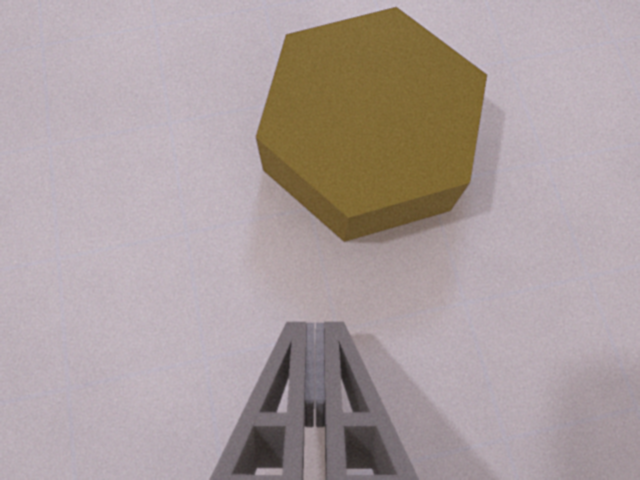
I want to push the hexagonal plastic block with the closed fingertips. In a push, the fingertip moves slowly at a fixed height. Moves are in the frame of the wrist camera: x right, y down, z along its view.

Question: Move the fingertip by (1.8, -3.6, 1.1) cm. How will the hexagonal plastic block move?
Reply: It slides, and turns counterclockwise by about 10° (seen from above).

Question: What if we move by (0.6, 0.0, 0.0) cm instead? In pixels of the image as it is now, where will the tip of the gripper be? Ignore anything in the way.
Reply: (343, 334)

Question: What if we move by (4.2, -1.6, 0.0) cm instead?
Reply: (534, 252)

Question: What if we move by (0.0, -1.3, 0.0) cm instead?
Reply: (315, 268)
